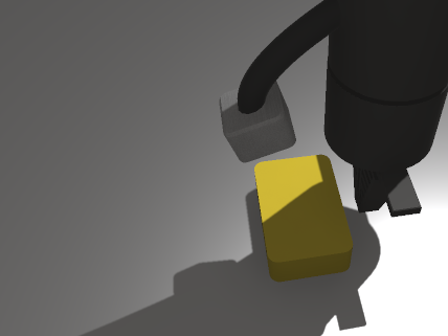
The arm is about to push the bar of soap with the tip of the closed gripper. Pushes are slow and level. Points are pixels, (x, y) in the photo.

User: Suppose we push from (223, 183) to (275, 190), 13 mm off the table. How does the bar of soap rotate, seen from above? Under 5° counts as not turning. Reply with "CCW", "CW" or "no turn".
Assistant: CW
